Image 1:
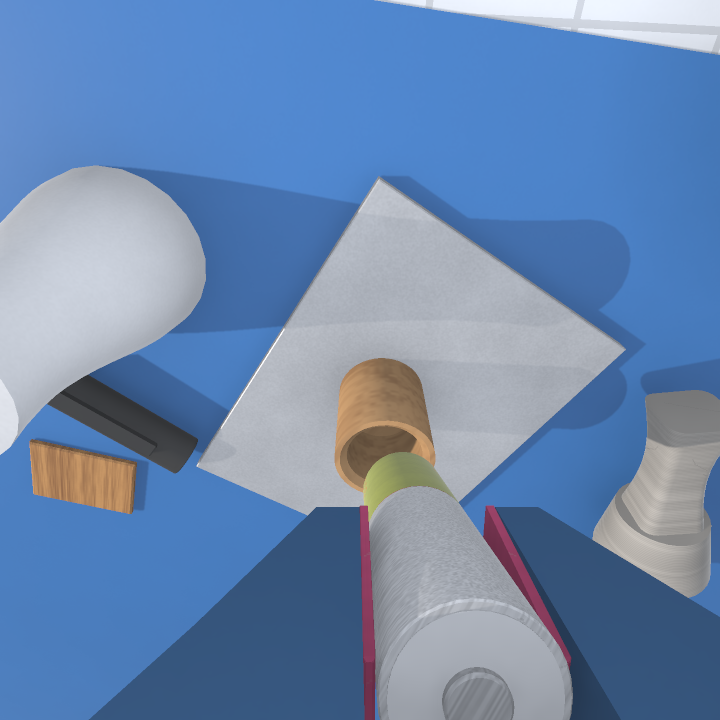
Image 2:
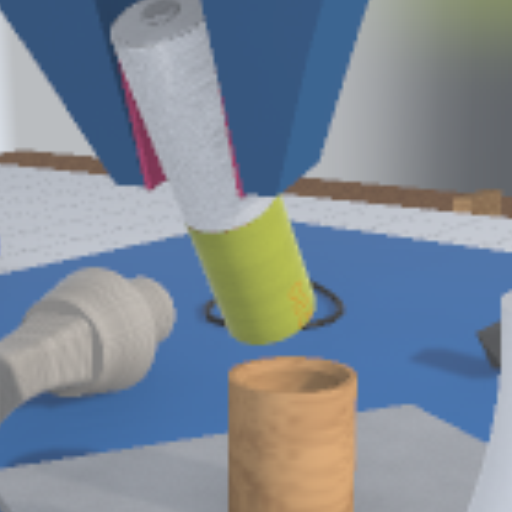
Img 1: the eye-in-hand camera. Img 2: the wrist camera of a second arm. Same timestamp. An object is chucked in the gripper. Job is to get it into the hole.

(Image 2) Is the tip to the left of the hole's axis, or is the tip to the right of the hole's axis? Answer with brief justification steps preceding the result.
Tip at (271, 313), hole at (292, 374)
Gap along the axis ≈ 12.4 mm
Pushed straight in, it lands at (271, 374)
Its miss has a component of 20.9 px to the left
Scale that way ≈ 4.97 px/mm
Offset = 20.9 / 4.97 = 4.2 mm
So: left
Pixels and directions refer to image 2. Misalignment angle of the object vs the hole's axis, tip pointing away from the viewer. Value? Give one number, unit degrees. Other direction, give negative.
26
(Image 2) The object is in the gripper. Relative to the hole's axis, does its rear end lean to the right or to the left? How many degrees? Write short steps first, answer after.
Tip at (271, 313)
50 mm back along its center line: (191, 95)
If it were straight, that would be at (271, 47)
The difference has a component of 76.2 px to the left
At about 5.64 px/mm, that's 76.2 / 5.64 = 13.5 mm
Its rear end leans asin(13.5 / 50) = 16° that way, so its tip points to the right
So: left, 16°
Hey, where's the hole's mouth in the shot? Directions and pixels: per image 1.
(384, 460)
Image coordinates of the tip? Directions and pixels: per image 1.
(402, 490)
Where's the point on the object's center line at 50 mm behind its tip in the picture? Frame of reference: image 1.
(444, 609)
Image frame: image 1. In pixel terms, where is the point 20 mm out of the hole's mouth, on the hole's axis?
(388, 524)
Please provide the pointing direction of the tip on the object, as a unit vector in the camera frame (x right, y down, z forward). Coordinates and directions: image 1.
[0.00, -0.01, 1.00]
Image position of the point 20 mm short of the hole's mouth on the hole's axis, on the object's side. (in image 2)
(292, 275)
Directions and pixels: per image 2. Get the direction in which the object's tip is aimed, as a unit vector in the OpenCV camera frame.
[0.27, 0.66, 0.70]
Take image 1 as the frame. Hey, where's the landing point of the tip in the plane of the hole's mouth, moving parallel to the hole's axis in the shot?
(398, 453)
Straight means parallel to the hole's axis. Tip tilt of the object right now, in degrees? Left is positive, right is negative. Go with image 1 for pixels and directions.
+4°
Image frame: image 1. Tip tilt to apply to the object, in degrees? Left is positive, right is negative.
-4°
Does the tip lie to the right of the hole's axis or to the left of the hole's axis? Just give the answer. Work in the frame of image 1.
right
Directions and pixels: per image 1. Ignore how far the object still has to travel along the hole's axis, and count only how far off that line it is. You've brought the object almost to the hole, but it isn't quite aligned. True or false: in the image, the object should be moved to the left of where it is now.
True
